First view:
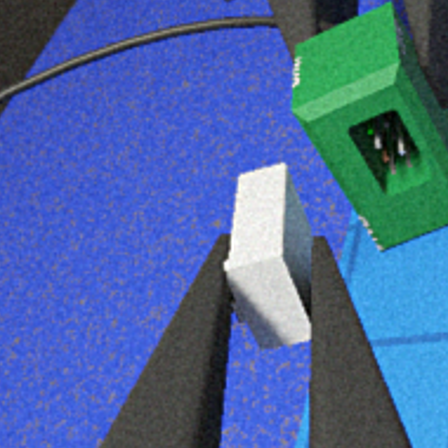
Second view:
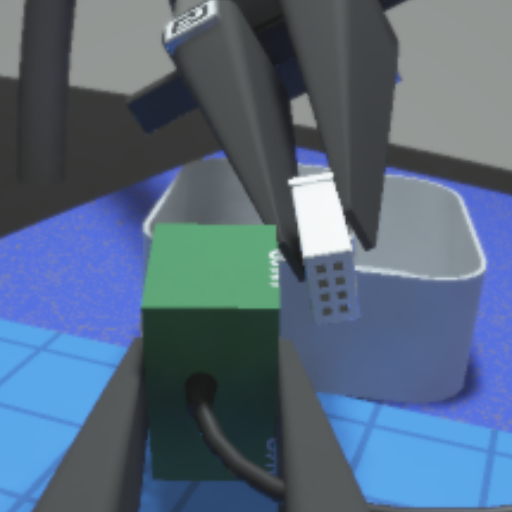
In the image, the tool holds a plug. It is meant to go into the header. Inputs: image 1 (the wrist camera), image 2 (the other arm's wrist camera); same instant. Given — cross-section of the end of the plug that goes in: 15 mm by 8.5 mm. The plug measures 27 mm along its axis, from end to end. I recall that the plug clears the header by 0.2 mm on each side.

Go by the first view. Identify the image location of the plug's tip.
x=276, y=204
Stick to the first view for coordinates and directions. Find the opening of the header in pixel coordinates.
x=390, y=153
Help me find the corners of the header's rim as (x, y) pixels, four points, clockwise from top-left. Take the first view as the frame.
x=345, y=128, x=395, y=107, x=434, y=178, x=386, y=197
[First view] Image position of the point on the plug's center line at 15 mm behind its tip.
x=273, y=256
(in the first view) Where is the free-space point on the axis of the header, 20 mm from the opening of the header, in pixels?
x=397, y=227
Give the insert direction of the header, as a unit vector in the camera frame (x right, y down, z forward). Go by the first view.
[0.03, -0.65, 0.76]
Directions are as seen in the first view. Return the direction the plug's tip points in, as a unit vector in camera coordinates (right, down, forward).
[0.02, -0.61, 0.79]
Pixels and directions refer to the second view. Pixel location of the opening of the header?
x=207, y=289
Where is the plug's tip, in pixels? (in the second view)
x=332, y=289
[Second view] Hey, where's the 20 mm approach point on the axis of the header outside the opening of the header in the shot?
x=211, y=232
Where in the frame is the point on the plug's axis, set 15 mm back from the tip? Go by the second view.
x=323, y=243
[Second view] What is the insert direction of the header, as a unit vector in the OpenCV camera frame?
[0.01, 0.60, -0.80]
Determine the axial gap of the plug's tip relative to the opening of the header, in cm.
0.05
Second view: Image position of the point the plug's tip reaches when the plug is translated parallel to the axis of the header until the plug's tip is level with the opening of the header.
x=333, y=290
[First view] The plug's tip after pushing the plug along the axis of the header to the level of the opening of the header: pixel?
x=276, y=202
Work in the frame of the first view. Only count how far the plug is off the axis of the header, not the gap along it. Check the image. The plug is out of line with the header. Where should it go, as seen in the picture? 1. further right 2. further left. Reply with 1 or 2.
1
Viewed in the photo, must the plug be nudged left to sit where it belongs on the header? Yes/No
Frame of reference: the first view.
No
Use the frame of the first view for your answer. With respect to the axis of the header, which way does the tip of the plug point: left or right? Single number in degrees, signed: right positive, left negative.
-1
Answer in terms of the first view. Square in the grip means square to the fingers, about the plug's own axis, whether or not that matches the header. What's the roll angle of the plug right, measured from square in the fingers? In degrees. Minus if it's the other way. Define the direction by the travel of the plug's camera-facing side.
-19
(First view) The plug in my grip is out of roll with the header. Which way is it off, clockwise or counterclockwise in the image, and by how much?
Clockwise, by 11°.
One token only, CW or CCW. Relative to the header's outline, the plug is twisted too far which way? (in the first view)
CW
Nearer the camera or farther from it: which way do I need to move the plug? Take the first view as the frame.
Nearer the camera.
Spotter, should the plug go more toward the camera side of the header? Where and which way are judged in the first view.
Yes
